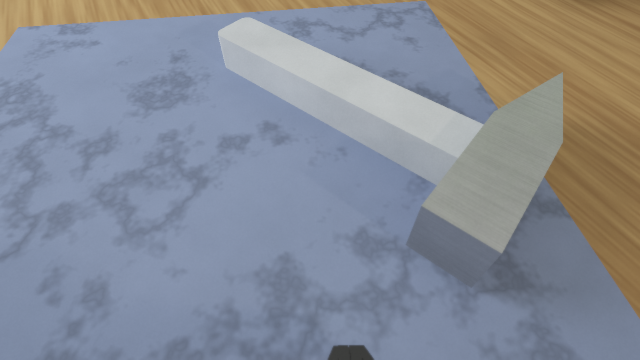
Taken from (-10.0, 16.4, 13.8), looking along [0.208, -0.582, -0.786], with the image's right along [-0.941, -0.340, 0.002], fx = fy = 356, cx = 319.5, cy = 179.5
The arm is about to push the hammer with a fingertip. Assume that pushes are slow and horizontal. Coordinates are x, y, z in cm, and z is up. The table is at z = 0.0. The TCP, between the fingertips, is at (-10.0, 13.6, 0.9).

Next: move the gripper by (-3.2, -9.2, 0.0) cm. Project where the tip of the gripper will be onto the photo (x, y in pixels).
(474, 178)

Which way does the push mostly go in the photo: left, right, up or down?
up

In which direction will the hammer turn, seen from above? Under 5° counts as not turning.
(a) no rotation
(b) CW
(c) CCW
a

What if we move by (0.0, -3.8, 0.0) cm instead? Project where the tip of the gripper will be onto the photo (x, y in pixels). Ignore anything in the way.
(377, 257)
